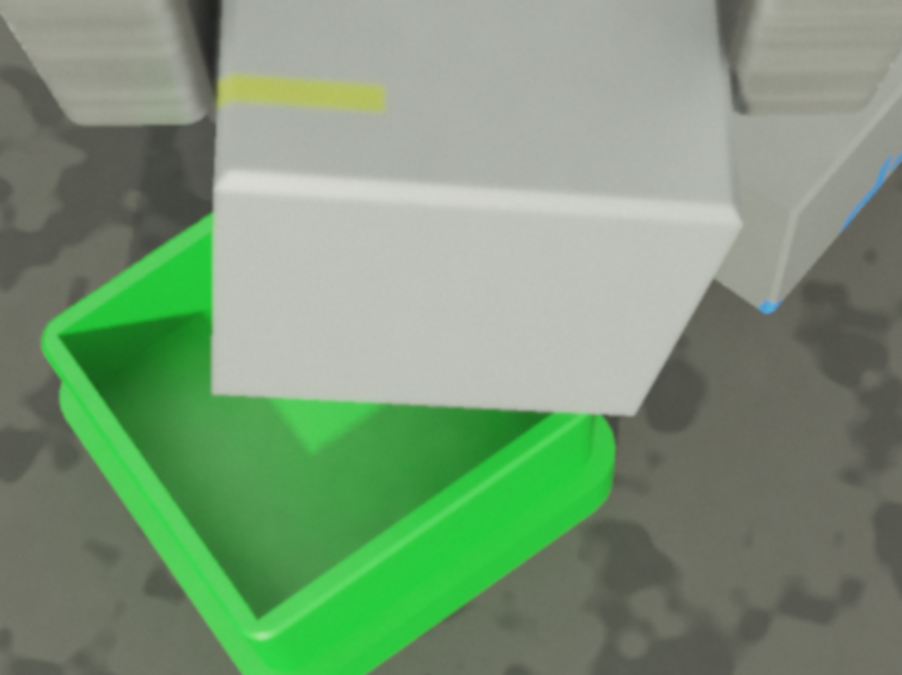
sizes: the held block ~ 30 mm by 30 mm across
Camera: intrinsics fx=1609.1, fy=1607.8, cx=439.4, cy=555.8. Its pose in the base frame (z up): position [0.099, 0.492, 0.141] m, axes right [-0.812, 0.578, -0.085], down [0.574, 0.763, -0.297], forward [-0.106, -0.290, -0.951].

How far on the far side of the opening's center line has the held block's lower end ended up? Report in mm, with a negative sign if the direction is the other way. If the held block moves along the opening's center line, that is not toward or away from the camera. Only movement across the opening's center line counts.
1

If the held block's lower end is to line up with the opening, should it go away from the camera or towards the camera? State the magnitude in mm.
1 mm towards

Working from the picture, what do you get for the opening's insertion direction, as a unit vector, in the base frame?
[0.00, 0.00, -1.00]

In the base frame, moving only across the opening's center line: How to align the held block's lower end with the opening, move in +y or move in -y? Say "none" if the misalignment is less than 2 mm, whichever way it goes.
-y

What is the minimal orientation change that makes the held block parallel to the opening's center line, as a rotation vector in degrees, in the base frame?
[5, 12, 0]

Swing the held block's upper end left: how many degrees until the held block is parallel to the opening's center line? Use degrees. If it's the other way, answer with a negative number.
13.1

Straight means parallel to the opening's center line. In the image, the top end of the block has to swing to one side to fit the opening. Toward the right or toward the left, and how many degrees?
Toward the left, 13.1°

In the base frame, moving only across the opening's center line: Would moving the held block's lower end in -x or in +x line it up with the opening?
+x

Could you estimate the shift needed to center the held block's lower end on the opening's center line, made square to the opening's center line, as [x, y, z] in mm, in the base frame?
[11.2, -3.4, 0.0]

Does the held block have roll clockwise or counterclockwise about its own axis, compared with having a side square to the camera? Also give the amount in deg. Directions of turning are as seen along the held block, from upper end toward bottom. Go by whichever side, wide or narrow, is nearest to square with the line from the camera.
11.6° counterclockwise

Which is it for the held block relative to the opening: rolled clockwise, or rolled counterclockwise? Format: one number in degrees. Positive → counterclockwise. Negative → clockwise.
-35.0

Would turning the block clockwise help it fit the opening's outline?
No.

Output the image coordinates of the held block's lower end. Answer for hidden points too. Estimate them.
(424, 227)

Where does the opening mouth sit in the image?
(310, 365)

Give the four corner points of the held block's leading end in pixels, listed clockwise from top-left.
(237, 54), (602, 82), (620, 409), (223, 389)

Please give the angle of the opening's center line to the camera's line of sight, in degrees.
25.8

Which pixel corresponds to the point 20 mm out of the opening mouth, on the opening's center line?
(265, 252)

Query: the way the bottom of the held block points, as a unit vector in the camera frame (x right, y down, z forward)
[-0.13, 0.35, 0.93]

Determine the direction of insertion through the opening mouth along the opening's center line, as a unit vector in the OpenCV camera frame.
[0.08, 0.30, 0.95]

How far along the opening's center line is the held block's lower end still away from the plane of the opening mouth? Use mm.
16 mm

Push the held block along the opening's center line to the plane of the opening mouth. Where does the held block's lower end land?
(441, 320)

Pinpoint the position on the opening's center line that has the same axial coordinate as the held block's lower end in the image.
(275, 278)

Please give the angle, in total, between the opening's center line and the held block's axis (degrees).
13.1
